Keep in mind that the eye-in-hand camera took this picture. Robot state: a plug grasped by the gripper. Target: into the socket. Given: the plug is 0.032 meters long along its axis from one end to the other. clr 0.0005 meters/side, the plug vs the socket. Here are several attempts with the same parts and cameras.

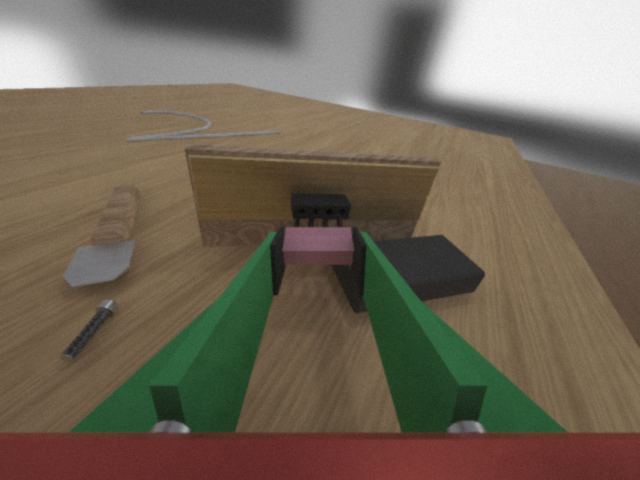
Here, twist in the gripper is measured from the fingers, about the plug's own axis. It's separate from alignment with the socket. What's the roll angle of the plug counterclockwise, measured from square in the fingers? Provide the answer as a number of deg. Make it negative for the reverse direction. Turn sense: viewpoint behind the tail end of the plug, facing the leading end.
0

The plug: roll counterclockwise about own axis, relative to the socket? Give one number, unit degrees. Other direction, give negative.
7
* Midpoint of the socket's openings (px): (322, 212)
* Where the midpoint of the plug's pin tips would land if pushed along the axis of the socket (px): (317, 216)
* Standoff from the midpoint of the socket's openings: 4.0 mm

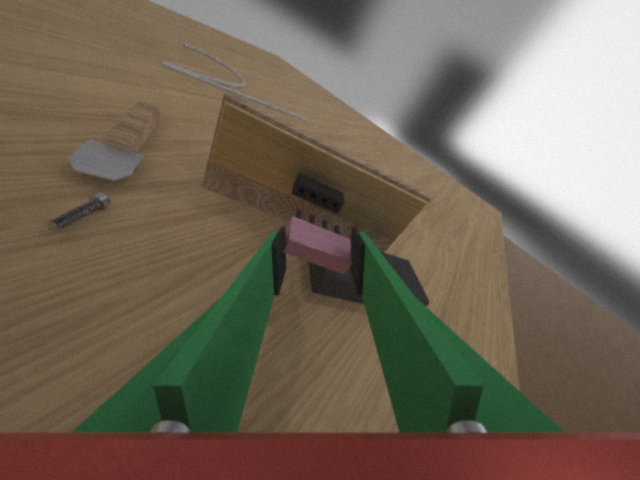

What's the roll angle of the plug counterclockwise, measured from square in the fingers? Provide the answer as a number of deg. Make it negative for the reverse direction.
-27

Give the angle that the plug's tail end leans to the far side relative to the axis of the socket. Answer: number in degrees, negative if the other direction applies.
0

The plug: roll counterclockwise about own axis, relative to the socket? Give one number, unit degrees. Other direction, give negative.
0
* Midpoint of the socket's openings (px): (318, 198)
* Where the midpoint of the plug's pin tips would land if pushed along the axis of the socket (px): (318, 199)
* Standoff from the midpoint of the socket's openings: 23.3 mm

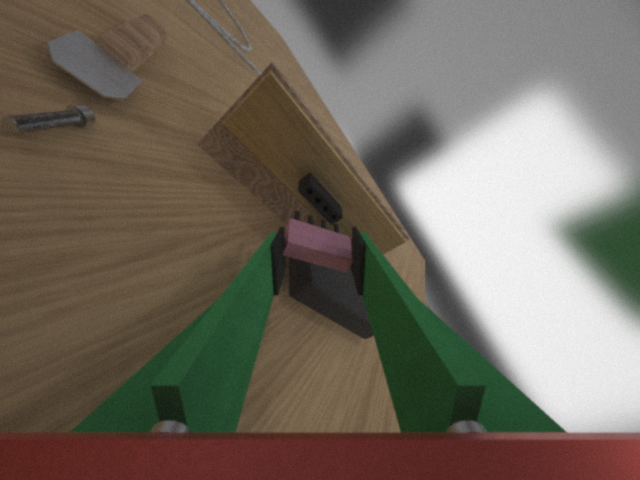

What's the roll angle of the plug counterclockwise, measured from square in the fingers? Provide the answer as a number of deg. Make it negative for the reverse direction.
-22

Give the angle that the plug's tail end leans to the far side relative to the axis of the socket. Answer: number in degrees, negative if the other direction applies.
0

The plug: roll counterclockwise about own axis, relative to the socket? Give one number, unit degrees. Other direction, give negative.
28
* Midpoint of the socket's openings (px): (321, 205)
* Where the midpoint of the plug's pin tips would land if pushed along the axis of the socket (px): (316, 203)
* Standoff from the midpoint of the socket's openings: 18.1 mm

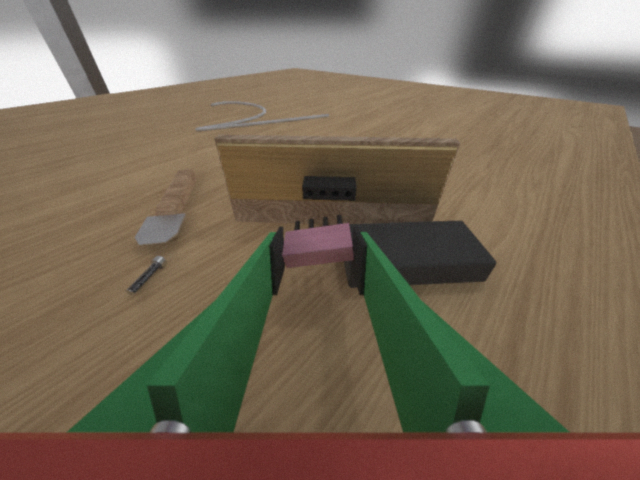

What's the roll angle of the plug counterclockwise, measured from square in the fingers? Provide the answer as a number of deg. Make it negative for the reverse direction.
10

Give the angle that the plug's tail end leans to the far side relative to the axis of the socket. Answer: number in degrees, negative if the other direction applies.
-2

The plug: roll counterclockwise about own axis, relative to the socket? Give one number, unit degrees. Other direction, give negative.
10
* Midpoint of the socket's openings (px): (329, 193)
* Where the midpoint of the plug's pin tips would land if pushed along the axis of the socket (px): (320, 199)
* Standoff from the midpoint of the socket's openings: 22.2 mm

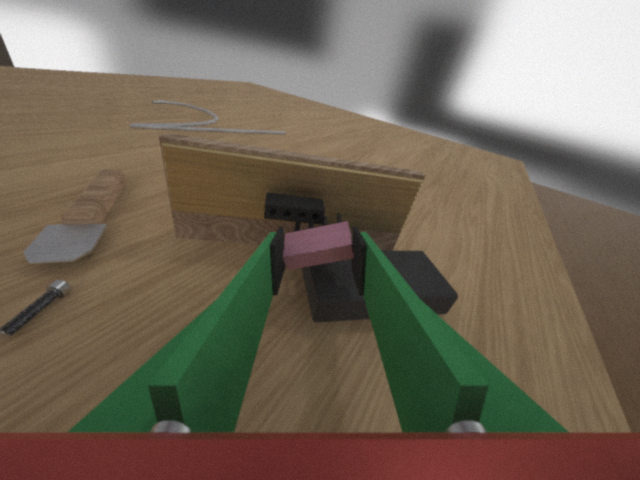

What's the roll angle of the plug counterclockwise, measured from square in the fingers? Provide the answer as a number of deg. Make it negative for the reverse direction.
14

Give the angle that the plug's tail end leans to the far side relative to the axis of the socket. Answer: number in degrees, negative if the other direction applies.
2

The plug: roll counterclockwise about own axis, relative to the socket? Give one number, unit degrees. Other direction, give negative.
24
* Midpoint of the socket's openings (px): (294, 214)
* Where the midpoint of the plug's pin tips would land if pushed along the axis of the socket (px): (318, 218)
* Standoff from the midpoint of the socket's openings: 1.5 mm

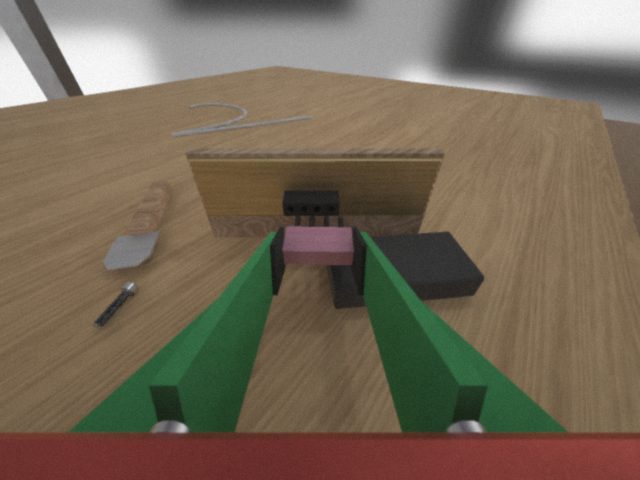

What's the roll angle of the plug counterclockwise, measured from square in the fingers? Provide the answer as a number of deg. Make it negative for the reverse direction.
0

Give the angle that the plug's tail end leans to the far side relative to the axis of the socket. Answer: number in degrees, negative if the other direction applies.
0

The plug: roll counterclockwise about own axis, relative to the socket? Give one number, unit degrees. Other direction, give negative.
0
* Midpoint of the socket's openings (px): (311, 209)
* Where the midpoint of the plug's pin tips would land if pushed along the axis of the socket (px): (319, 209)
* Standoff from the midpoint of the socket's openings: 9.1 mm

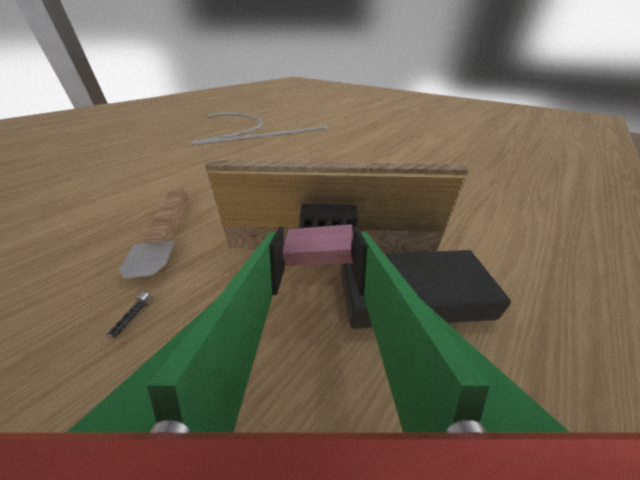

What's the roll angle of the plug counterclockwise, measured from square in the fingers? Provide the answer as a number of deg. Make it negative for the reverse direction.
11

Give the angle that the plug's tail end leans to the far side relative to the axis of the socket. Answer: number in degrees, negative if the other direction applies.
2

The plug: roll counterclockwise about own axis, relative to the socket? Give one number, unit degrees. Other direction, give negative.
11
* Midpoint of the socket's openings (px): (328, 224)
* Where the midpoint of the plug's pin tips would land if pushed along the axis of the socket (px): (323, 217)
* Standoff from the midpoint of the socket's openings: 1.3 mm

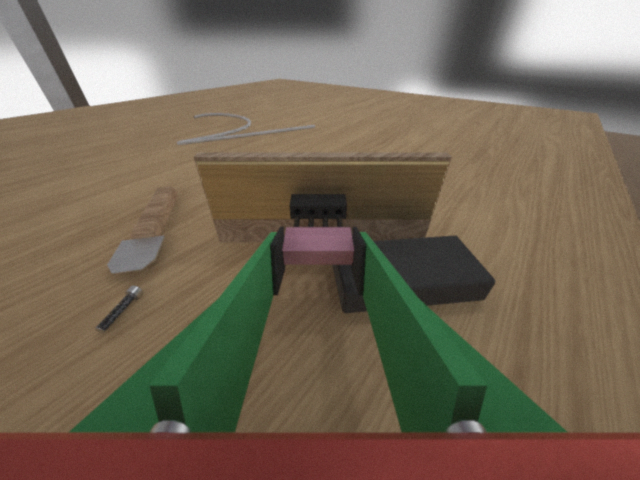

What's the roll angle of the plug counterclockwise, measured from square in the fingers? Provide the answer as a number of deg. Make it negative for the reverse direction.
0

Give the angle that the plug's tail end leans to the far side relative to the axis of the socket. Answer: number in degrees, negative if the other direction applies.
0

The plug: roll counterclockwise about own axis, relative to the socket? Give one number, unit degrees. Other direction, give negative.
0
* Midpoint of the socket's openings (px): (318, 212)
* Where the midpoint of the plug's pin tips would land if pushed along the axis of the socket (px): (318, 212)
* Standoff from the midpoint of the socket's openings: 7.2 mm
